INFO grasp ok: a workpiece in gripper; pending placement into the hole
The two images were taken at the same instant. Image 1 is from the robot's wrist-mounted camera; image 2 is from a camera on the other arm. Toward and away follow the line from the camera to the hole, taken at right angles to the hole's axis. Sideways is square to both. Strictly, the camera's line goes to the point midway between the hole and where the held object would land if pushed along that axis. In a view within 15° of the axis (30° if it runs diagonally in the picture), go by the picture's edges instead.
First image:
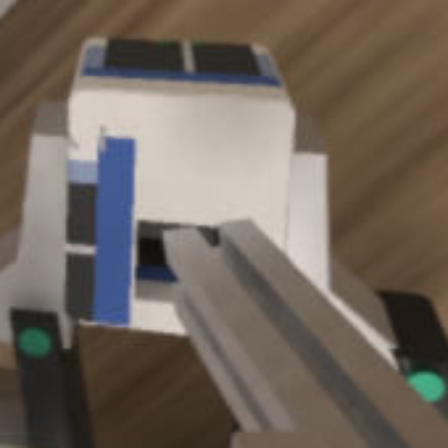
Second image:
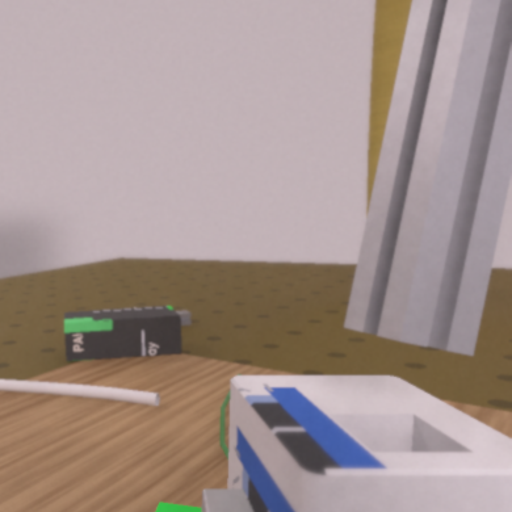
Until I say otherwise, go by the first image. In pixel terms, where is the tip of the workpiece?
(212, 266)
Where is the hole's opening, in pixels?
(179, 264)
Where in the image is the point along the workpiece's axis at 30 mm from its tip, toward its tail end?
(304, 388)
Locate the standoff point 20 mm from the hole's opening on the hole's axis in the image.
(184, 343)
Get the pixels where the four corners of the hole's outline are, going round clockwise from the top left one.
(136, 219), (227, 227), (223, 308), (133, 299)
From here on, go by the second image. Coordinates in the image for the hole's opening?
(395, 431)
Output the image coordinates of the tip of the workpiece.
(404, 340)
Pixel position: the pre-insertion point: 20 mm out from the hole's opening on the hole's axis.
(404, 262)
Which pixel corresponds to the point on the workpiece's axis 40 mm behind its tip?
(470, 25)
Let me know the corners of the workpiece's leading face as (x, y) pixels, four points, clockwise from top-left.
(343, 327), (408, 340), (473, 355), (399, 341)
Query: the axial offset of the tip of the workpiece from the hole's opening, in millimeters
9.8 mm
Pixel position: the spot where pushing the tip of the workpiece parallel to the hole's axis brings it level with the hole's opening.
(400, 416)
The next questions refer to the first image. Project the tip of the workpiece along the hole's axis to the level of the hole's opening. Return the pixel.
(208, 232)
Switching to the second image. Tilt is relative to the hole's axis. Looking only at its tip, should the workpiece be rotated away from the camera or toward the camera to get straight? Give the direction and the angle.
Away from the camera, 10.4°
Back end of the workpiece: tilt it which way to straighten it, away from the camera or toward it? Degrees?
Toward the camera, 10.4°
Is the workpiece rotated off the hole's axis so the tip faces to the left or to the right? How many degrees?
left, 7.5°
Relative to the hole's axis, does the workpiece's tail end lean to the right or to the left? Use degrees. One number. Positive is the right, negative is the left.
7.5
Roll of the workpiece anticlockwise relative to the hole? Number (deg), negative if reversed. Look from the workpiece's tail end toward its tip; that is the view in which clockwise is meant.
10.0
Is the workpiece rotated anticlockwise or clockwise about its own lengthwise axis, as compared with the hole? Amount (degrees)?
anticlockwise, 10.0°
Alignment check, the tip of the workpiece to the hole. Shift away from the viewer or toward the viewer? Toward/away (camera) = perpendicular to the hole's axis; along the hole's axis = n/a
toward
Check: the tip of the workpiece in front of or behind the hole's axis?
behind
